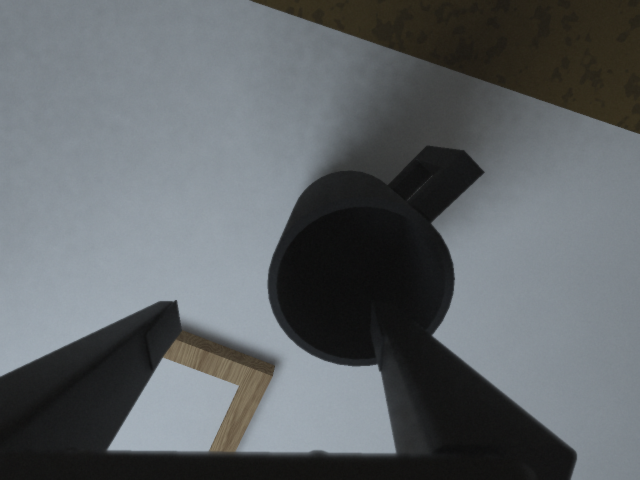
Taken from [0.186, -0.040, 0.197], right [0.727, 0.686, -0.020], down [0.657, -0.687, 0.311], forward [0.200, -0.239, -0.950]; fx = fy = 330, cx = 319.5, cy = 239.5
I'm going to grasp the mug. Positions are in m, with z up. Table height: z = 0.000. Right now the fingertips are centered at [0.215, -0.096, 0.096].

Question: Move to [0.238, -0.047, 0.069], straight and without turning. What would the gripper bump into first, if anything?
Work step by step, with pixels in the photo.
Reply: Path of the gripper's tip: [274, 315] to [405, 237]
Height above the table: 0.096 m to 0.069 m
After 0.031 m, a finger hits the mug at [440, 258].
Answer: The mug
